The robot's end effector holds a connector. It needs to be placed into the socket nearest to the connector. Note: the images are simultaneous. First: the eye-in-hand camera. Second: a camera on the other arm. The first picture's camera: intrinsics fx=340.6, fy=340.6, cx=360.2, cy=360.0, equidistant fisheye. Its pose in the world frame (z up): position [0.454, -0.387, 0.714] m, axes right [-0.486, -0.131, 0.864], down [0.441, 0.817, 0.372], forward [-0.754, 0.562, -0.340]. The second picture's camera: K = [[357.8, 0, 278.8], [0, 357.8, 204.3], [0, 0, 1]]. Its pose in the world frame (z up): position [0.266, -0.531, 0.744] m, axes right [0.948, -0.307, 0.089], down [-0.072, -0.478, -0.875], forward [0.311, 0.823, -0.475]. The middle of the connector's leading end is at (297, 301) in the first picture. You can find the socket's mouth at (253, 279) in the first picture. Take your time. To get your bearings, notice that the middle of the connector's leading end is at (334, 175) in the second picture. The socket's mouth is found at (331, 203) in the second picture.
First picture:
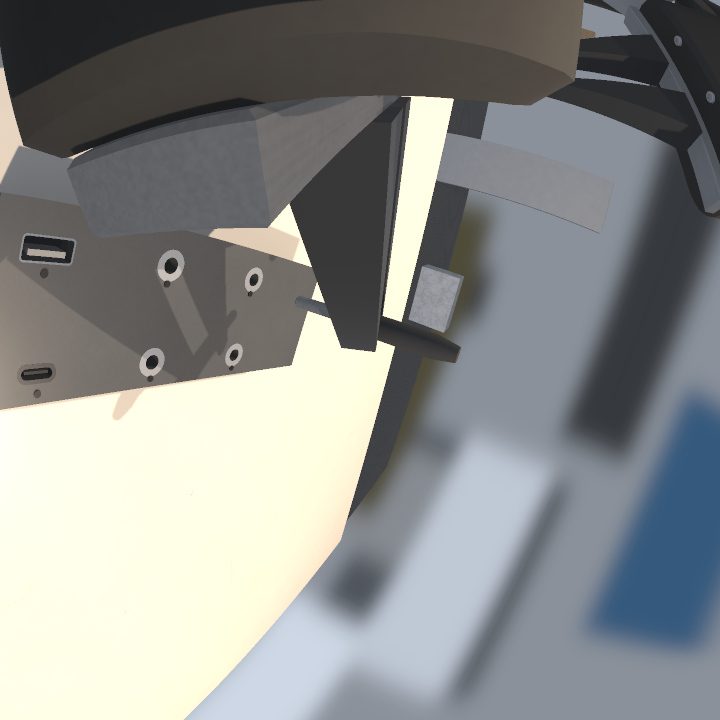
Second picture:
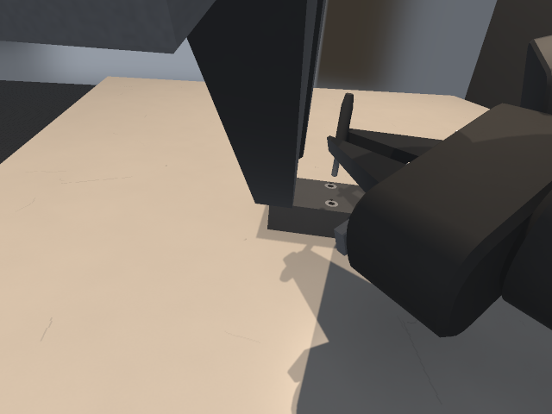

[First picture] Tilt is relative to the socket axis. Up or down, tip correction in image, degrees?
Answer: Up 2°
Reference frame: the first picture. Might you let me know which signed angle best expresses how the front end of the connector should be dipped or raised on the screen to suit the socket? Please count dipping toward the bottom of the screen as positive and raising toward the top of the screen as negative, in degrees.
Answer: -2°
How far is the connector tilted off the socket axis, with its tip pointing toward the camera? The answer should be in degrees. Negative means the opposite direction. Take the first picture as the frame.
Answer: -1
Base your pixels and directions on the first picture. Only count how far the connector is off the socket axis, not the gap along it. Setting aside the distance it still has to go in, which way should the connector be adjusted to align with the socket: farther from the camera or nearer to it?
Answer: Nearer
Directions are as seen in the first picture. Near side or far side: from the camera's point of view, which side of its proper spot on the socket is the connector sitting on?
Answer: Far side
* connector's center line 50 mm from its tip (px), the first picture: (447, 351)
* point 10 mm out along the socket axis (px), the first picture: (274, 287)
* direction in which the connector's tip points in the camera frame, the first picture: [-0.87, -0.33, 0.35]
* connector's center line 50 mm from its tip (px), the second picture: (348, 99)
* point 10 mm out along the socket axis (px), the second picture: (333, 190)
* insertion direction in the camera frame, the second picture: [-0.09, 0.88, 0.48]
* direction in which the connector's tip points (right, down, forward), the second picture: [-0.09, 0.85, 0.51]
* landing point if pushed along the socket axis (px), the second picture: (329, 202)
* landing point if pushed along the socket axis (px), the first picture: (255, 285)
